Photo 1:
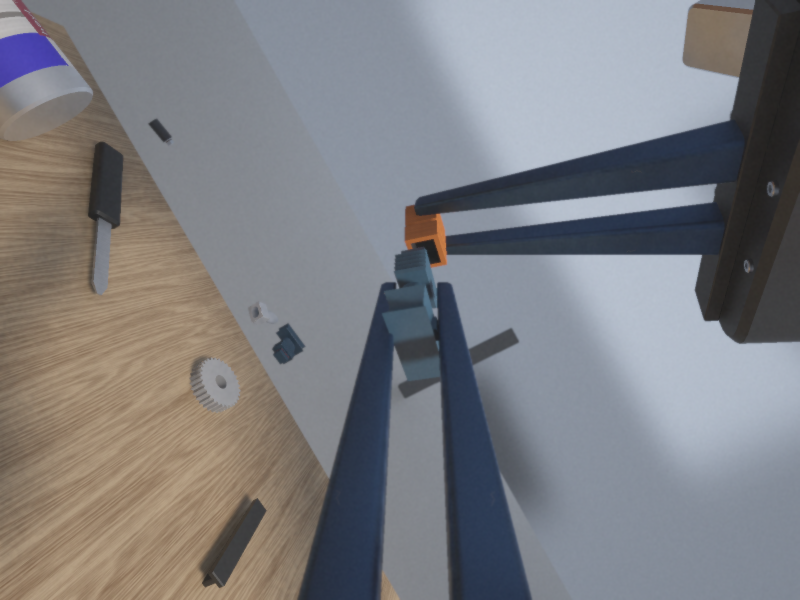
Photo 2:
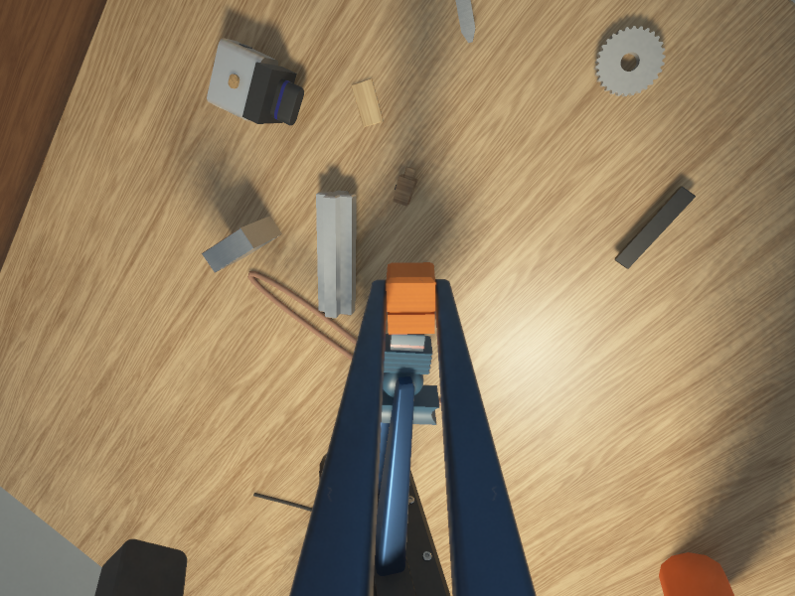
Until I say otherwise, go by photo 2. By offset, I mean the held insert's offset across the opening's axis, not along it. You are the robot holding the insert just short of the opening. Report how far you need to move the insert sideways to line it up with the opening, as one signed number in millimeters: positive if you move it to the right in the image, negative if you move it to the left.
+1.3 mm
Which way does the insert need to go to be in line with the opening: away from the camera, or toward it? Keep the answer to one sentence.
It needs to go toward the camera.
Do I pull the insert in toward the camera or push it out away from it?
Pull it in toward the camera, 3.7 mm.
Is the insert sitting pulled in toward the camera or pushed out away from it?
Pushed out away from the camera, 3.7 mm.
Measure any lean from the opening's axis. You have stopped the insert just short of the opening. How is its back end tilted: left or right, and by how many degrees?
Left, 6°
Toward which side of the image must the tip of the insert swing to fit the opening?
Left
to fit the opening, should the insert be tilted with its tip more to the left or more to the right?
left
